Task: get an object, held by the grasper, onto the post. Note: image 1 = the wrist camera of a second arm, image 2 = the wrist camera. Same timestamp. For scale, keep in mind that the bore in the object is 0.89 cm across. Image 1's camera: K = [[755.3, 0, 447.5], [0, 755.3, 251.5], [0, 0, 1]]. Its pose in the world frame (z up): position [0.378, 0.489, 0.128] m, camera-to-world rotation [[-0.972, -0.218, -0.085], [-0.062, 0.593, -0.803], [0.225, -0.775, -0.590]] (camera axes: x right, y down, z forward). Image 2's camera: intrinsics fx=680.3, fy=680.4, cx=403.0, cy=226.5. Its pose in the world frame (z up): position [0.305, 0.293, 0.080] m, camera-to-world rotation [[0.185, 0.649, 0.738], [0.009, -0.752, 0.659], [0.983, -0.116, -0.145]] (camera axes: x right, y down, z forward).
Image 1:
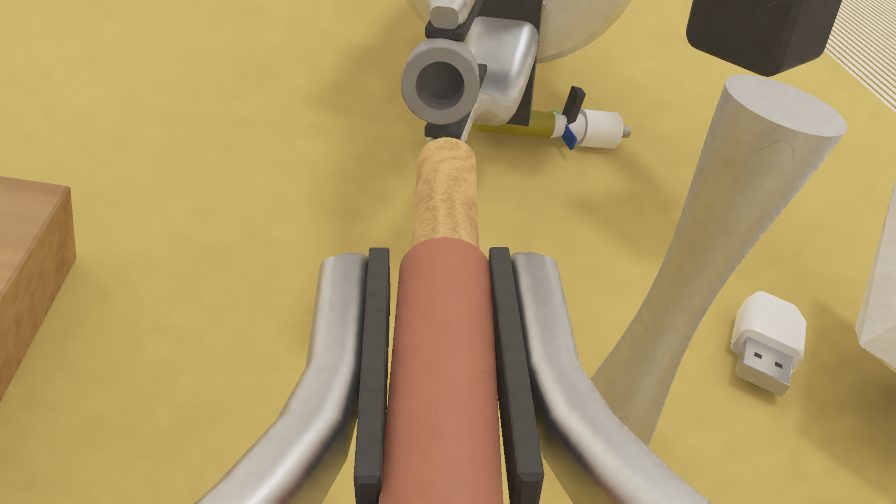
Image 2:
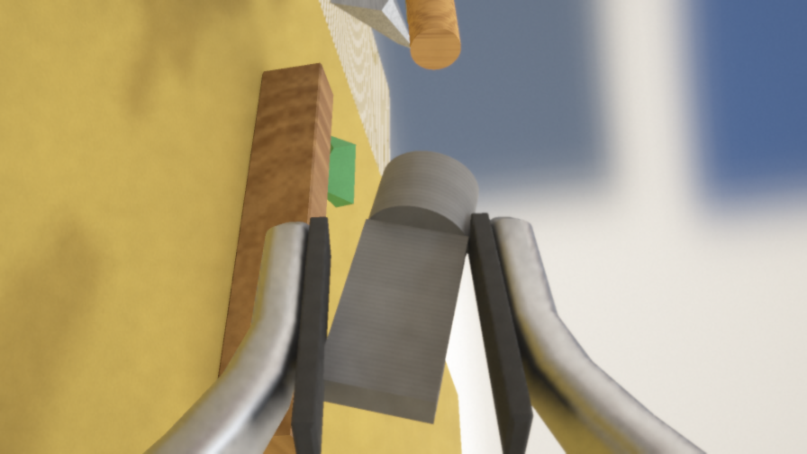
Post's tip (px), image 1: (446,162)
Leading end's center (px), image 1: (440,86)
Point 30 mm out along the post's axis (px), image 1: (448,70)
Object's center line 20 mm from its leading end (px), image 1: (443,64)
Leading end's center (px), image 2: (430,185)
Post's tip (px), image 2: (435,49)
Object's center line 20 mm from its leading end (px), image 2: (401,298)
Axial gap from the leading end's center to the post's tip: 29.6 mm
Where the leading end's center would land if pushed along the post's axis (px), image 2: (418,56)
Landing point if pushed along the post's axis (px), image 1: (436,178)
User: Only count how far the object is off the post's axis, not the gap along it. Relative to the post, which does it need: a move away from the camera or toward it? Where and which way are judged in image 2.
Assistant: toward
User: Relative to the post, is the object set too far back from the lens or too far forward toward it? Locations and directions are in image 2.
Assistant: Too far back from the lens, 1.0 mm.
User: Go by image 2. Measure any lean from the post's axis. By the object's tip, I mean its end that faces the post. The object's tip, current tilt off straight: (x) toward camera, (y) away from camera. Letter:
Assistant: y
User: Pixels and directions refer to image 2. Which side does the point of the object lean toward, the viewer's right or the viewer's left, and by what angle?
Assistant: The viewer's right, 14°
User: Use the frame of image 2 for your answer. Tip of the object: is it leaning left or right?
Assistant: Right.
